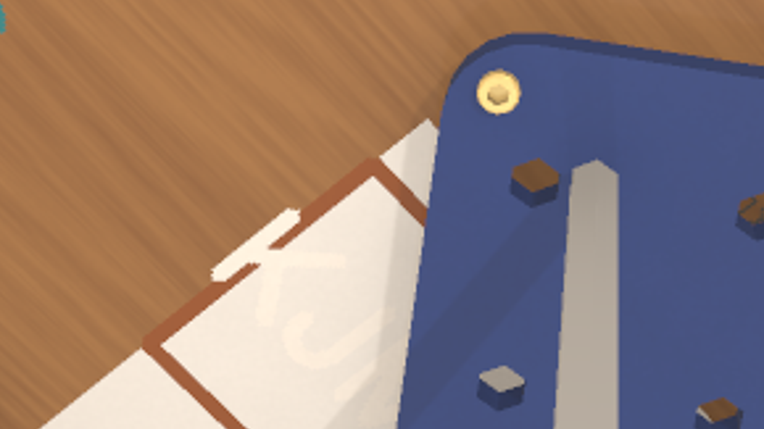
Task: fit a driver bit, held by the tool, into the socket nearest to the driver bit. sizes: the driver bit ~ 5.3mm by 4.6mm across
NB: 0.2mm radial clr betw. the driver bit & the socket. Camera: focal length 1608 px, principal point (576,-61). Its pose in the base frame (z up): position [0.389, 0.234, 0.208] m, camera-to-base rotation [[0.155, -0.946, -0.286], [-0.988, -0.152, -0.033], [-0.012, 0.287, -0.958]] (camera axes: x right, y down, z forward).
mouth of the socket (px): (534,183)
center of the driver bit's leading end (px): (594,182)
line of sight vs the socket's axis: 25°
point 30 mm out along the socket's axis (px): (521,333)
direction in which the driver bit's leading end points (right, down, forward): [0.03, -0.29, 0.96]
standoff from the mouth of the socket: 0.002 m
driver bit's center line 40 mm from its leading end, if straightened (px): (593,400)
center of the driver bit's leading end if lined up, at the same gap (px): (534,190)
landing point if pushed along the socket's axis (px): (594,175)
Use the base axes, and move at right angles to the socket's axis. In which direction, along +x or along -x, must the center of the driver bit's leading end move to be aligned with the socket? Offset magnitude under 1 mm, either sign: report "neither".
-x
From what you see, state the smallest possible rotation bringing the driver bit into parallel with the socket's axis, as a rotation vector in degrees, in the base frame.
[1, 0, 0]
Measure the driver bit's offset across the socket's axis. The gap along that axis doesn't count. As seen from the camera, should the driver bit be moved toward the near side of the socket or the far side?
far
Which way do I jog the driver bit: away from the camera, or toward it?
away
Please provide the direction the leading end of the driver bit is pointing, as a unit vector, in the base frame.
[0.00, -0.01, -1.00]
